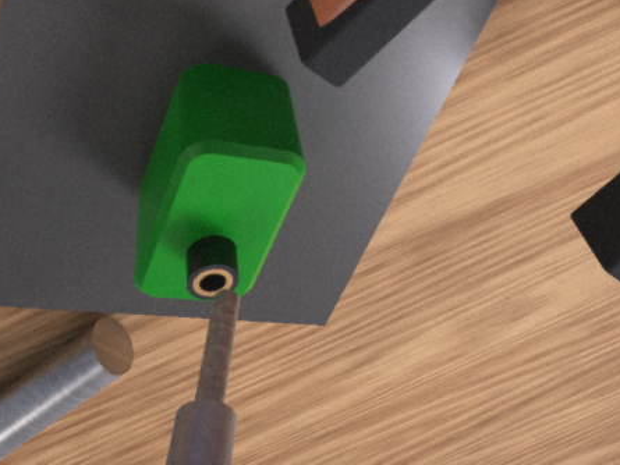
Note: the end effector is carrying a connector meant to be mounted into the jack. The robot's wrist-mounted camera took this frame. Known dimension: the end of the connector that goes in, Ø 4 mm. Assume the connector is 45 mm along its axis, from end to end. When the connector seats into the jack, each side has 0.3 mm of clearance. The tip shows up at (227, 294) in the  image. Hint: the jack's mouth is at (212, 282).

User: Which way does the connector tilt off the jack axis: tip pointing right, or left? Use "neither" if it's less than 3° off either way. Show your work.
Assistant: Tip at (227, 294)
20 mm back along its center line: (203, 433)
If it were straight, that would be at (236, 431)
The difference has a component of 33.1 px left
At about 7.97 px/mm, that's 33.1 / 7.97 = 4.2 mm
Its back end leans asin(4.2 / 20) = 12° that way, so its tip points right
Answer: right

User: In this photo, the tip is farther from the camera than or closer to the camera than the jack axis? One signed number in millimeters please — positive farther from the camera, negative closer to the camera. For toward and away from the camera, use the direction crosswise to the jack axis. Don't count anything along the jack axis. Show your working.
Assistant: Tip at (227, 294), jack at (212, 282)
Gap along the axis ≈ 9.4 mm
Pushed straight in, it lands at (224, 244)
Its miss has a component of 36.6 px closer to the camera
Scale that way ≈ 4.08 px/mm
Offset = 36.6 / 4.08 = 9.0 mm
Answer: -9.0

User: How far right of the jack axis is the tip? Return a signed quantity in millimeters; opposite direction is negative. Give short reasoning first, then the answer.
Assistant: Tip at (227, 294), jack at (212, 282)
Gap along the axis ≈ 9.4 mm
Pushed straight in, it lands at (224, 244)
Its miss has a component of 13.7 px right
Scale that way ≈ 6.13 px/mm
Offset = 13.7 / 6.13 = 2.2 mm
Answer: 2.2
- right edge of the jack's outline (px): (226, 280)
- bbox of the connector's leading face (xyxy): [218, 288, 236, 300]
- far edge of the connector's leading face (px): (228, 300)
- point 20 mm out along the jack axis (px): (218, 402)
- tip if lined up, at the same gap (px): (215, 334)
